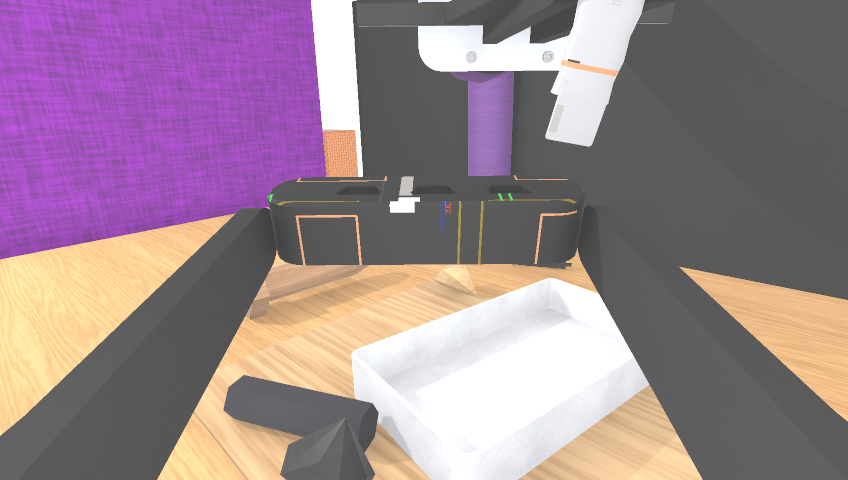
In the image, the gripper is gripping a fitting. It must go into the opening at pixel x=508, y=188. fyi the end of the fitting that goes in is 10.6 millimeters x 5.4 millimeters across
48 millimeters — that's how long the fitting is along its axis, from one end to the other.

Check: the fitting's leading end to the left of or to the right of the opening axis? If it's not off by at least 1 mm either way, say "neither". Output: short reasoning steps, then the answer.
Tip at (565, 139), opening at (508, 188)
Gap along the axis ≈ 12.3 mm
Pushed straight in, it lands at (558, 191)
Its miss has a component of 49.5 px to the right
Scale that way ≈ 4.32 px/mm
Offset = 49.5 / 4.32 = 11.5 mm
So: right
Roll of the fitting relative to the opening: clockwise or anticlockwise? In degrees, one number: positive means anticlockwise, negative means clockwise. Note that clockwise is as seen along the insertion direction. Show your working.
Across its tip, its midline runs from (544, 135) to (586, 143)
Matched to the opening, that would run from (544, 135) to (586, 143)
So it's rolled about 0°
So: 0
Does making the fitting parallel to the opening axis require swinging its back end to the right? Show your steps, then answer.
Tip at (565, 139)
20 mm back along its center line: (597, 43)
If it were straight, that would be at (579, 41)
The difference has a component of 19.1 px to the right
At about 5.23 px/mm, that's 19.1 / 5.23 = 3.7 mm
Its back end leans asin(3.7 / 20) = 11° that way, so its tip points to the left
So: no
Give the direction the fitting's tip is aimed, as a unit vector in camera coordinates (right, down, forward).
[-0.18, 0.87, 0.47]
